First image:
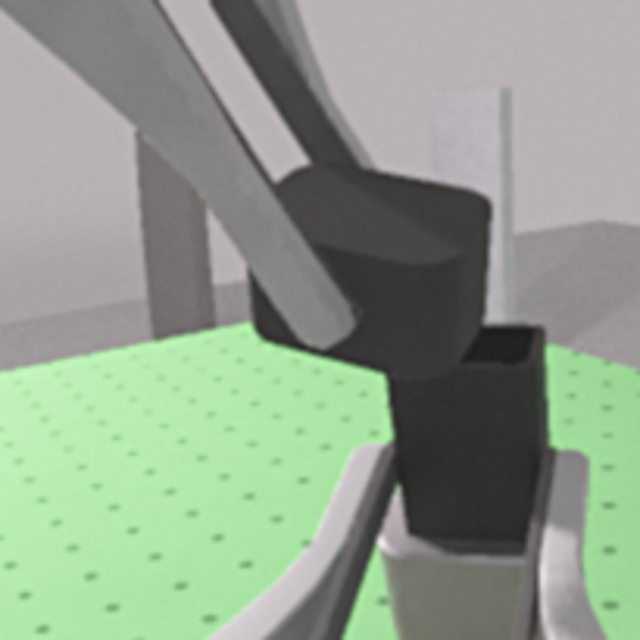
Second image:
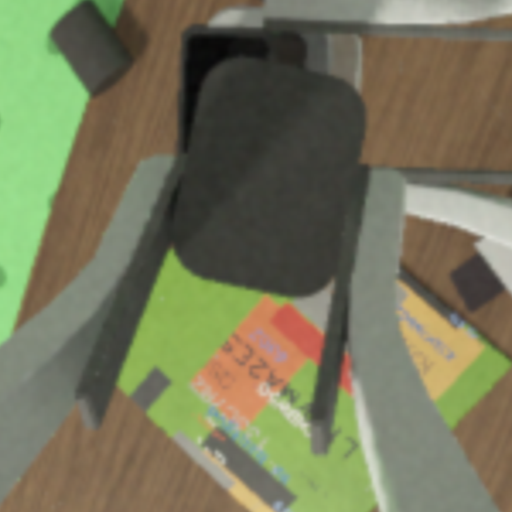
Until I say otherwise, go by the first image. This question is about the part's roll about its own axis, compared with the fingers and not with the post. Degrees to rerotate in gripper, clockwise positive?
-8°
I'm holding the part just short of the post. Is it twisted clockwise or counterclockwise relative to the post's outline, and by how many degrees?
Clockwise, 9 degrees.
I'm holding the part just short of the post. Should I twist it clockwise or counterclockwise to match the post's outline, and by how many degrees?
Counterclockwise, 9 degrees.
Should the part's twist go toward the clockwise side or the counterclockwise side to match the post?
counterclockwise
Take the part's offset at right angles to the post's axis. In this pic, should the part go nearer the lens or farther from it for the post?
Farther
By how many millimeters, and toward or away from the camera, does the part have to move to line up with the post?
4.7 mm away from the camera.
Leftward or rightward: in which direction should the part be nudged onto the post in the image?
Rightward
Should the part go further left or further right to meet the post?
right
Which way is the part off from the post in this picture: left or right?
left
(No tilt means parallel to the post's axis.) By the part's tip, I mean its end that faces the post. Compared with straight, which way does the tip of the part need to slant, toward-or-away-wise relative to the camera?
Toward the camera
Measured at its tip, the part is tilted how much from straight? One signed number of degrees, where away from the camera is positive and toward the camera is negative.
+11°
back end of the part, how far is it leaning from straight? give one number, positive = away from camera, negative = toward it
-11°
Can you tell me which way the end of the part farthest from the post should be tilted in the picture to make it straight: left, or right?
Left
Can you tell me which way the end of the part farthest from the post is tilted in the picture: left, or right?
Right
